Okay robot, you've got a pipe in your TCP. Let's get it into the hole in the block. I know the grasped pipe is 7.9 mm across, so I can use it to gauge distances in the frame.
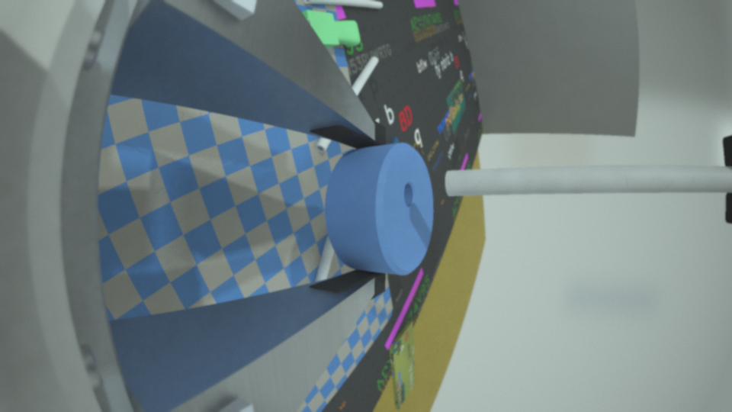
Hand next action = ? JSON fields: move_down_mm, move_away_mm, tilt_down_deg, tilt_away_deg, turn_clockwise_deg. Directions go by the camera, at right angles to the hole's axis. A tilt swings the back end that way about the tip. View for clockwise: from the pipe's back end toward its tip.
{"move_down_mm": 3.5, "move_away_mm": 9.9, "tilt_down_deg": 0, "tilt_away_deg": 0, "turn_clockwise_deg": 0}
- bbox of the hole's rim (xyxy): [404, 183, 414, 206]
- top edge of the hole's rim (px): (409, 183)
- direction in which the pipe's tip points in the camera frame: [-0.84, 0.01, 0.54]
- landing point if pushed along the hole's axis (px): (397, 185)
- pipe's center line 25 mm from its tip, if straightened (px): (528, 180)
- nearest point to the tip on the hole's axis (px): (456, 193)
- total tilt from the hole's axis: 0 degrees
